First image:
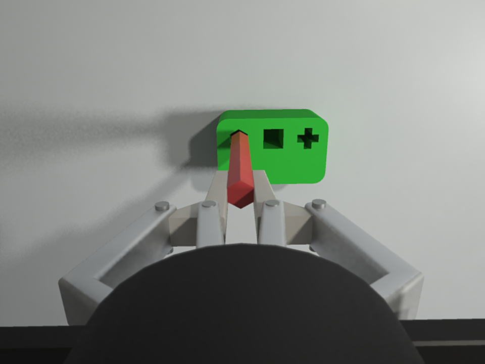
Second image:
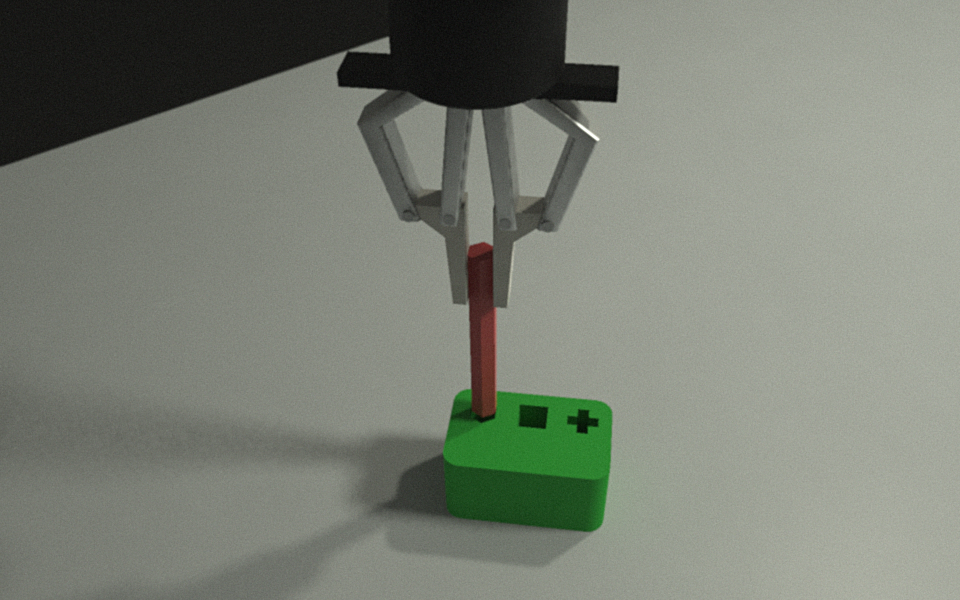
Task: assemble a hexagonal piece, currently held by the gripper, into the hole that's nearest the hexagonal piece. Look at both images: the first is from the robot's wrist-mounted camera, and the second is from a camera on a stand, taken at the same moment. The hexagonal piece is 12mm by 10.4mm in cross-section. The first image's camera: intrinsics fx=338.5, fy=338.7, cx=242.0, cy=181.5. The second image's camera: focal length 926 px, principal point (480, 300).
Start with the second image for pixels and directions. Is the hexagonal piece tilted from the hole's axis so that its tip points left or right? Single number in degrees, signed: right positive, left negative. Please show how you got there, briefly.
Tip at (484, 407)
50 mm back along its center line: (483, 326)
If it were straight, that would be at (483, 326)
The difference has a component of 0.1 px left
At about 2.43 px/mm, that's 0.1 / 2.43 = 0.0 mm
Its tail end leans asin(0.0 / 50) = 0° that way
Answer: 0
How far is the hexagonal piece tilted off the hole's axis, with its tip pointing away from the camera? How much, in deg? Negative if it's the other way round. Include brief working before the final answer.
If it were straight, the hexagonal piece would be seen about 41° from end-on
It's seen about 41° from end-on
Its tail end leans 41 - 41 = 0°
Answer: 0
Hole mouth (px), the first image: (238, 139)
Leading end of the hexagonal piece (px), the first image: (239, 140)
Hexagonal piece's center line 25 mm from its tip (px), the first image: (239, 150)
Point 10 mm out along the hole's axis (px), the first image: (238, 143)
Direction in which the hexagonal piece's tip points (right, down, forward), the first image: [-0.01, -0.35, 0.94]
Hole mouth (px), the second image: (483, 411)
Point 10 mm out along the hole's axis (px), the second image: (482, 396)
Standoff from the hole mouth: 3.4 mm
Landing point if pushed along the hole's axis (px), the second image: (484, 412)
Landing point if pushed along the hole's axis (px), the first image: (239, 139)
